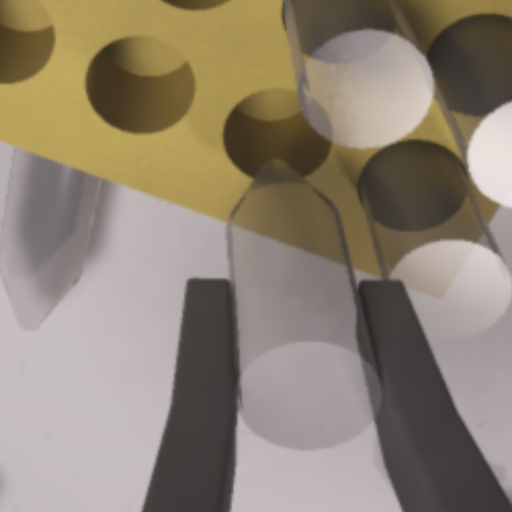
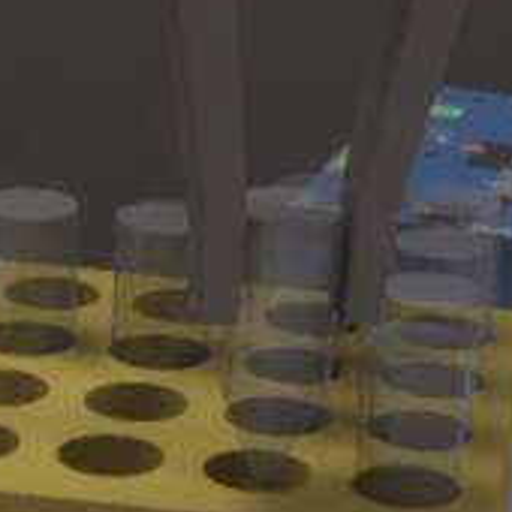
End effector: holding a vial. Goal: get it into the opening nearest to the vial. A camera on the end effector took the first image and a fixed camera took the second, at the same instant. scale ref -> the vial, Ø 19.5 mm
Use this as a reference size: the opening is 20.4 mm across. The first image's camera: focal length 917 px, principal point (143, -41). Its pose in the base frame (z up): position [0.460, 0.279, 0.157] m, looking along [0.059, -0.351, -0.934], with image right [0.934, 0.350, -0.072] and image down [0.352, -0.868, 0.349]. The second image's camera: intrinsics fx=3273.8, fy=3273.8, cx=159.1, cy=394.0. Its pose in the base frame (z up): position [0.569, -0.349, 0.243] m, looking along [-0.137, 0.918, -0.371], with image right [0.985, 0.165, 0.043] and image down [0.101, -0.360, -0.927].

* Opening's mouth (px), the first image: (277, 136)
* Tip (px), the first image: (275, 169)
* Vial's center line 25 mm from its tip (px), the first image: (288, 261)
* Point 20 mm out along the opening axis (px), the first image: (285, 200)
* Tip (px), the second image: (263, 474)
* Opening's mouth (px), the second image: (257, 470)
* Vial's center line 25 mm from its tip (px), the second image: (275, 346)
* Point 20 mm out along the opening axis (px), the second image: (263, 369)
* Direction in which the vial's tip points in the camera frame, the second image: [-0.07, 0.92, 0.39]
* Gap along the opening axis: 1.9 mm
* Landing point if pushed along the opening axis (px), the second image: (263, 483)
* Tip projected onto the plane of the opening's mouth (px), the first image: (274, 164)
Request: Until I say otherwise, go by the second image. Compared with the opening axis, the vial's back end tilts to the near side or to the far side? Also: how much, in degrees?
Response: 1° to the near side
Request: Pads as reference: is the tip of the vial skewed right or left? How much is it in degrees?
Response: 0°
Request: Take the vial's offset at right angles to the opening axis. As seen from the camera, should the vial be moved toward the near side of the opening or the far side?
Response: far
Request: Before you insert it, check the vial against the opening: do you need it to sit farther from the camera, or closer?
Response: Farther
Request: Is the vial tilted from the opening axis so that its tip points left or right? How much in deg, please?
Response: 2° left
